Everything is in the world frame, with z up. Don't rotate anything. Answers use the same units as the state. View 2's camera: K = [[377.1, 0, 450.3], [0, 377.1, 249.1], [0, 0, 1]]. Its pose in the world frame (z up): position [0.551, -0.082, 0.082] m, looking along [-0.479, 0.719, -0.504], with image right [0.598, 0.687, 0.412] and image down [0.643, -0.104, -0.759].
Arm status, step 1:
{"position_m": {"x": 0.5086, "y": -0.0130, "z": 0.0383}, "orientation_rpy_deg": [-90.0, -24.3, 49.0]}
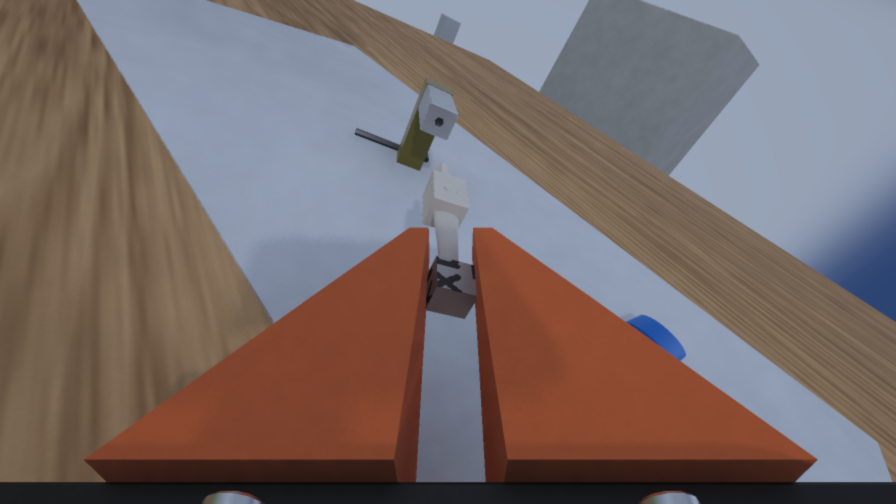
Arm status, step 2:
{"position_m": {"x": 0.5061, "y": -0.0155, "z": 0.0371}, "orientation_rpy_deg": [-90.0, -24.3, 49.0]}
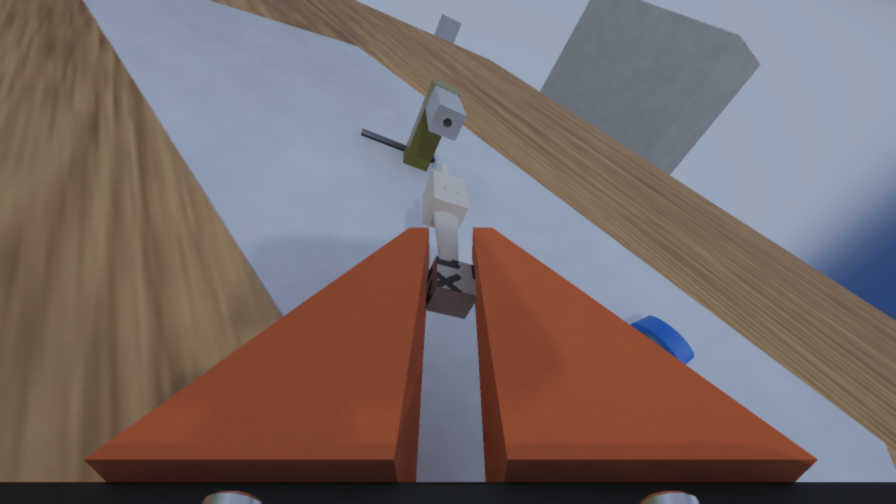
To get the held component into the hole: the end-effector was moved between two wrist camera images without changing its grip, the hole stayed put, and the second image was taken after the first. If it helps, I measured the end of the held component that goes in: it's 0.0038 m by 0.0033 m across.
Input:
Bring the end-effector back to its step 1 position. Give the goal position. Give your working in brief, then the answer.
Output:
Now at {"x": 0.5061, "y": -0.0155, "z": 0.0371}
Move by {"x": 0.0025, "y": 0.0025, "z": 0.0012}
x: 0.5061 + 0.0025 = 0.5086
y: -0.0155 + 0.0025 = -0.0130
z: 0.0371 + 0.0012 = 0.0383
Final answer: {"x": 0.5086, "y": -0.0130, "z": 0.0383}
